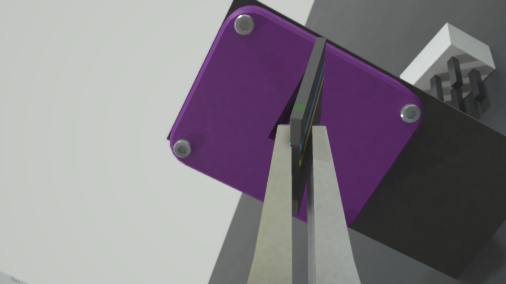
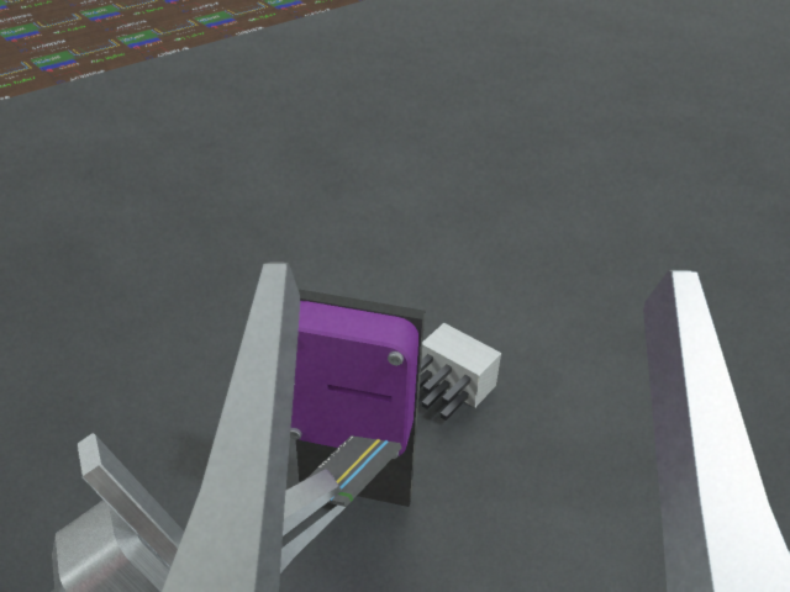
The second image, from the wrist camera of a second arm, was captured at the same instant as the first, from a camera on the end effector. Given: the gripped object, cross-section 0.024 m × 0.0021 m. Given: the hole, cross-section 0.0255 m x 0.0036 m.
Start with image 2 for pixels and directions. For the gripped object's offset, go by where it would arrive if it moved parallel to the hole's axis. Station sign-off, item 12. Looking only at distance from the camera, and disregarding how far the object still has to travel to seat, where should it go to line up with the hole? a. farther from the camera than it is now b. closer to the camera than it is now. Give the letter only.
a

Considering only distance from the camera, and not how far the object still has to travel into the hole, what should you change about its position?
Move it farther from the camera

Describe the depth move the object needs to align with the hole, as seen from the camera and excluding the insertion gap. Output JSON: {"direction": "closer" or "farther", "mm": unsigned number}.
{"direction": "farther", "mm": 3.4}

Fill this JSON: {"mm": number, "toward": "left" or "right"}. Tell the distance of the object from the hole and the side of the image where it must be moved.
{"mm": 11.3, "toward": "left"}

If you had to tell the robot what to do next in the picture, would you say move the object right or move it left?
I'd say move it left.

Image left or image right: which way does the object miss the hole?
Image right

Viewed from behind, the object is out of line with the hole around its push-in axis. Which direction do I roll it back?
Clockwise

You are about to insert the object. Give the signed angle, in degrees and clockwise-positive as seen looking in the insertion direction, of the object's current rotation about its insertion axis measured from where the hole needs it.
-27°

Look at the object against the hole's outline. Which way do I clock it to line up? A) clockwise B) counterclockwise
A

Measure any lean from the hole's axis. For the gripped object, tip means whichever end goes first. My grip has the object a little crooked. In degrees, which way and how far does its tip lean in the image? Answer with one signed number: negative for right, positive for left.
-23°
